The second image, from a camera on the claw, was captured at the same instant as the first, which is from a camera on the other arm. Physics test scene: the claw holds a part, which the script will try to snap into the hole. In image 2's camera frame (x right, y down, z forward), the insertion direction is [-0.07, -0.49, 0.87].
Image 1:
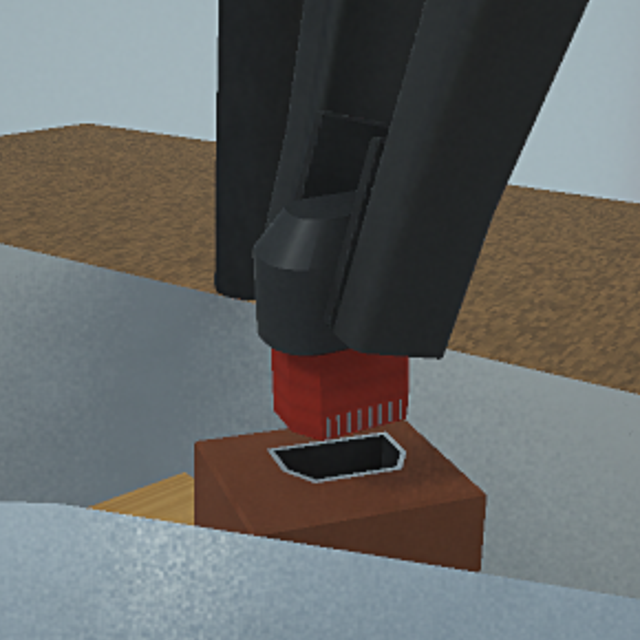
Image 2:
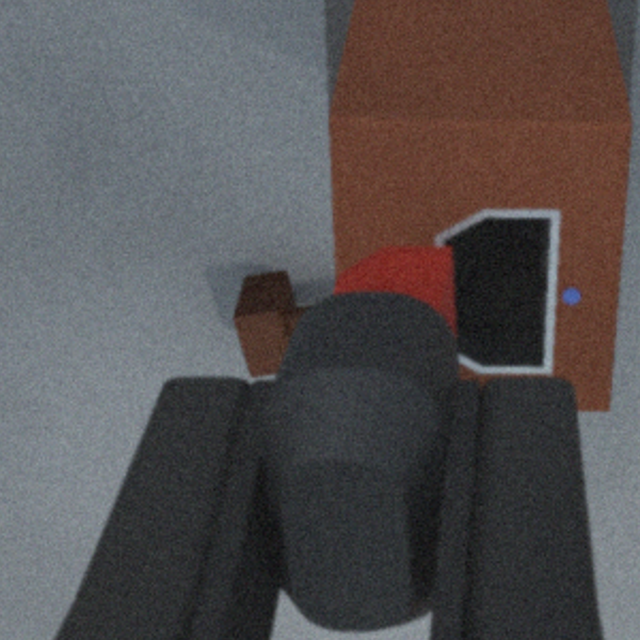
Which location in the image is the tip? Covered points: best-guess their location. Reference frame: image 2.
(400, 332)

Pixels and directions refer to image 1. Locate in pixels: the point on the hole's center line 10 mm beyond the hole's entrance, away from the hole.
(345, 404)

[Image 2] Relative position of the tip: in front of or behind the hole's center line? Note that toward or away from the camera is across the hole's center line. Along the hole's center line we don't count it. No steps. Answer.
in front

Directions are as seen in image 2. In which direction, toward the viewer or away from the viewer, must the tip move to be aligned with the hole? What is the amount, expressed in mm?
away, 3.6 mm

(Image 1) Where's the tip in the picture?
(348, 413)

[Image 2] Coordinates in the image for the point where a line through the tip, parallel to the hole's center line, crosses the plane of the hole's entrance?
(407, 265)

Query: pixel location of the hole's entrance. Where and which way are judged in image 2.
(495, 294)

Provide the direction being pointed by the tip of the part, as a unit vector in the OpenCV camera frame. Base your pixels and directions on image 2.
[0.00, -0.40, 0.91]

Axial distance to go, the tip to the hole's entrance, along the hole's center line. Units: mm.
13.2 mm

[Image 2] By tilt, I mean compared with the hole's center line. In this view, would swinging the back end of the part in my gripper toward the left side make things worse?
Yes

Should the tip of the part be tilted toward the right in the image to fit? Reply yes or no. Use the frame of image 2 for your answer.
no

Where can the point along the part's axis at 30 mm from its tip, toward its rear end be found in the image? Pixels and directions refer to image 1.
(345, 237)

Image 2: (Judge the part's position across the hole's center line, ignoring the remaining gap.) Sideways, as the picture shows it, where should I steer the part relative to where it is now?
Further right

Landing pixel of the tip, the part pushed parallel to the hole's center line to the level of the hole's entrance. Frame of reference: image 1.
(344, 488)

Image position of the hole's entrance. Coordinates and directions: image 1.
(342, 457)

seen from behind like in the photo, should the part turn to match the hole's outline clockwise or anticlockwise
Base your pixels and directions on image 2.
clockwise

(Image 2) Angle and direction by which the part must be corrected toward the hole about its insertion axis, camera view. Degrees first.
3° clockwise

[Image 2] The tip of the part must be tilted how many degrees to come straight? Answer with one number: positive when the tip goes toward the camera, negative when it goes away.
+5°

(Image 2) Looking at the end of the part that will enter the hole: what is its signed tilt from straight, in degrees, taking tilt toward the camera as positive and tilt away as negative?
-5°

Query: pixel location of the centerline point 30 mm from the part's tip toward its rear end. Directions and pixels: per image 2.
(357, 509)

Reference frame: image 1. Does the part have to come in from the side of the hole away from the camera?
No

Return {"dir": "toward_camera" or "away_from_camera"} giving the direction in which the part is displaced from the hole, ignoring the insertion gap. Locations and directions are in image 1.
{"dir": "toward_camera"}

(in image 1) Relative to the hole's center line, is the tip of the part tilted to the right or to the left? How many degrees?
right, 3 deg
